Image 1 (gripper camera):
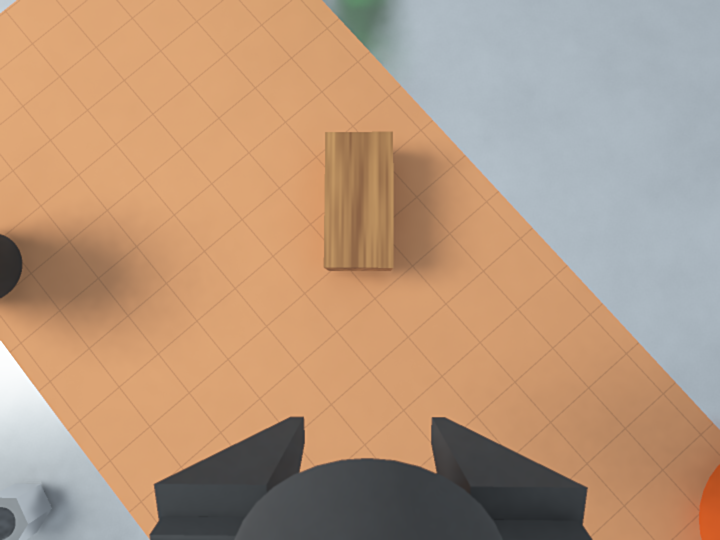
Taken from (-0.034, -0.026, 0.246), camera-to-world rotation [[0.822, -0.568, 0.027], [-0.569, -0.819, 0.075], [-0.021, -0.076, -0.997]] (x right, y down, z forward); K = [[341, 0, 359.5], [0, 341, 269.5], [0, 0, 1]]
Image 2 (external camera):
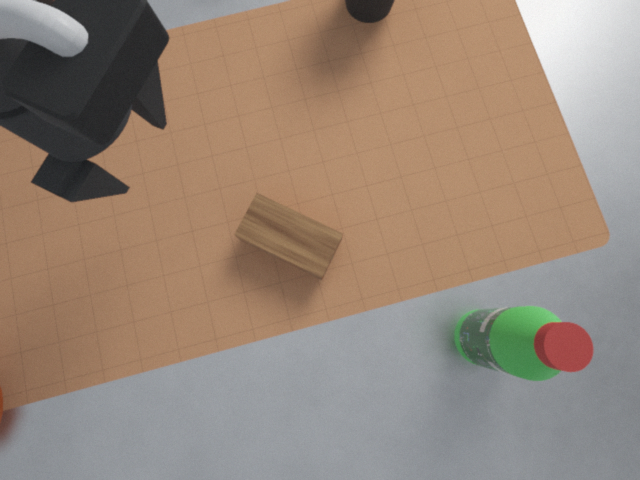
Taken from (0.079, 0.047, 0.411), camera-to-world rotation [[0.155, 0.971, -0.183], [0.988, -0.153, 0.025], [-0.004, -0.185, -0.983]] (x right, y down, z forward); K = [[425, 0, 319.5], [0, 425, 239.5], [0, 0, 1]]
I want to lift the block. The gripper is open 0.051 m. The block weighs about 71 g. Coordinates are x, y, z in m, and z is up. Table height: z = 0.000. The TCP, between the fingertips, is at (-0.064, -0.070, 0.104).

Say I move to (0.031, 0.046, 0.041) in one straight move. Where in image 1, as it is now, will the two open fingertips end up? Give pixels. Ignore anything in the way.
(345, 140) and (428, 139)

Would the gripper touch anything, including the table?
No.
